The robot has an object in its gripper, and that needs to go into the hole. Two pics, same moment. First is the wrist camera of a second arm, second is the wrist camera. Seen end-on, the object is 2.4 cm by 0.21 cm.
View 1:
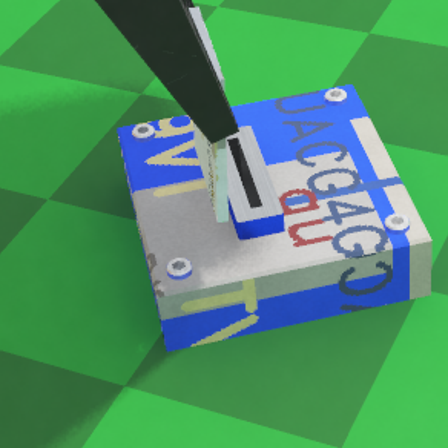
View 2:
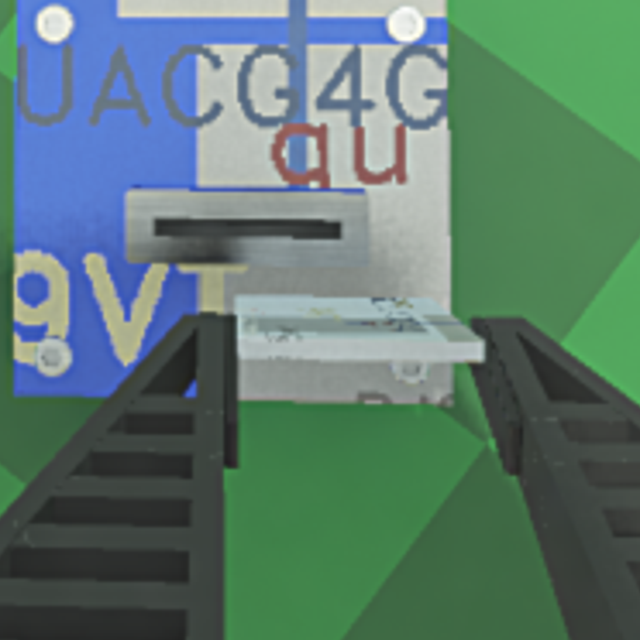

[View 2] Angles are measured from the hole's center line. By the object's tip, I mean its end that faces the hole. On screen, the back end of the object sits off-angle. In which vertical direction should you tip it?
Down

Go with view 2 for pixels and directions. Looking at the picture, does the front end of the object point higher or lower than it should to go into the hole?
lower

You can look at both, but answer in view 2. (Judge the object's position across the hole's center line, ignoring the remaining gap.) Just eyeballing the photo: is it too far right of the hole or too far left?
It's too far right.

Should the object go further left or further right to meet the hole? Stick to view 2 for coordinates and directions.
left
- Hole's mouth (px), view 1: [244, 171]
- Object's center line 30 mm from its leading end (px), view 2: [358, 346]
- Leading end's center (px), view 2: [333, 305]
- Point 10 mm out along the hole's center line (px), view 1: [239, 132]

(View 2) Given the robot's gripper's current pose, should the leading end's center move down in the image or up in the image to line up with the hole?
Up

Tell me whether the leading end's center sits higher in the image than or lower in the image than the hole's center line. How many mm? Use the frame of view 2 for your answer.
Lower, 8 mm

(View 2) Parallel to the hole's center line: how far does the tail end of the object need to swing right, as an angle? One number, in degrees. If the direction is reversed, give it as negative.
-1.7
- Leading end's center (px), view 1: [211, 183]
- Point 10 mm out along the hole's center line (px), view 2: [246, 240]
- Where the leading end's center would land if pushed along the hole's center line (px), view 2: [330, 294]
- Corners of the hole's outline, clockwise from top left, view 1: [226, 139], [238, 137], [262, 206], [250, 208]
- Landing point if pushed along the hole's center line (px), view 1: [214, 210]
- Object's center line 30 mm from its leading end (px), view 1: [205, 51]
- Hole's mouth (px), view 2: [247, 228]
